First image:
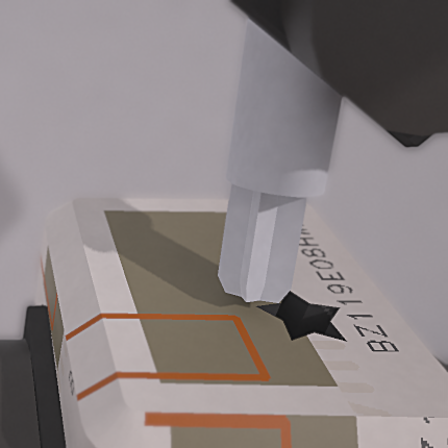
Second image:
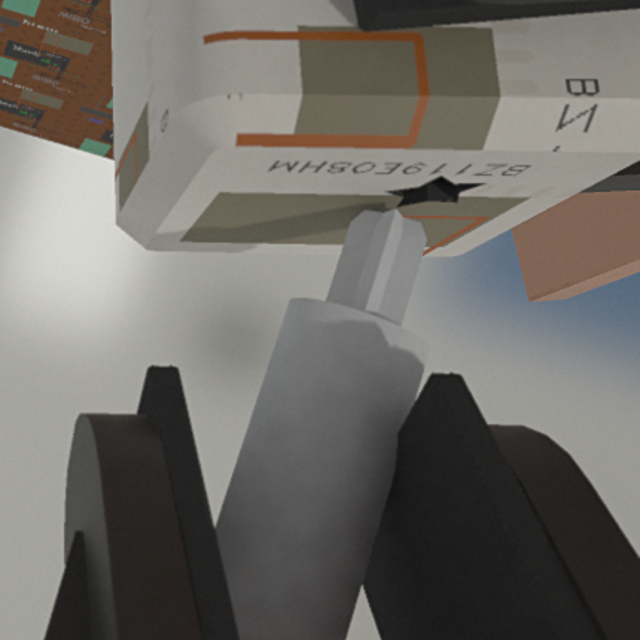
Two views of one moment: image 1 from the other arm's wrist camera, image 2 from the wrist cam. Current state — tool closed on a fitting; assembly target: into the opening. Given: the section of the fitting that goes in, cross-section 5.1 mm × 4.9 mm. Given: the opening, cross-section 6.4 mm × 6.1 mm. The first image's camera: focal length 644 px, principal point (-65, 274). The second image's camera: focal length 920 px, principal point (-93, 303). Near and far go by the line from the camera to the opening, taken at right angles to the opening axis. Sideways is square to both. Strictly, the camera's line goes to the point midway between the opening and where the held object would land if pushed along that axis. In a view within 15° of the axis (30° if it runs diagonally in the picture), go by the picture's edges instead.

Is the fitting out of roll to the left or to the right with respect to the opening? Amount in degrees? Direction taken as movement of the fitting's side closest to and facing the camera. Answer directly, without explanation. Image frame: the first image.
2° left

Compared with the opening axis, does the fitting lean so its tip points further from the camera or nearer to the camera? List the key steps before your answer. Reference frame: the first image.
If it were straight, the fitting would be seen about 55° from end-on
It's seen about 73° from end-on
Its rear end leans 73 - 55 = 18° further from the camera, so its tip points nearer to the camera
So: Nearer

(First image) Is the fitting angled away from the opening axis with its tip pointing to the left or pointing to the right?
Right

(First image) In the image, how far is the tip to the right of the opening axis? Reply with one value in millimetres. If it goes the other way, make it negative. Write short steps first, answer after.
Tip at (253, 295), opening at (303, 316)
Gap along the axis ≈ 0.8 mm
Pushed straight in, it lands at (250, 303)
Its miss has a component of 53.7 px to the left
Scale that way ≈ 14.74 px/mm
Offset = 53.7 / 14.74 = 3.6 mm
So: -3.6

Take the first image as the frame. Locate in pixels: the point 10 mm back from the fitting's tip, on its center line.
(274, 163)

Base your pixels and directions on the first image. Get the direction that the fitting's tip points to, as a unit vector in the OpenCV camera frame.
[0.00, 0.95, 0.30]

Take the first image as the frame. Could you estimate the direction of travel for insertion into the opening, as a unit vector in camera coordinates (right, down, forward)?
[0.00, 0.79, 0.62]

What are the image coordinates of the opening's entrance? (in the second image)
(432, 192)

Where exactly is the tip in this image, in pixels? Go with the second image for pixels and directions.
(391, 219)

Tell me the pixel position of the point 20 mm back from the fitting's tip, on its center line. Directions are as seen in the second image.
(312, 475)

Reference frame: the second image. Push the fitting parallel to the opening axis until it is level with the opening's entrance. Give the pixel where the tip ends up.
(390, 208)
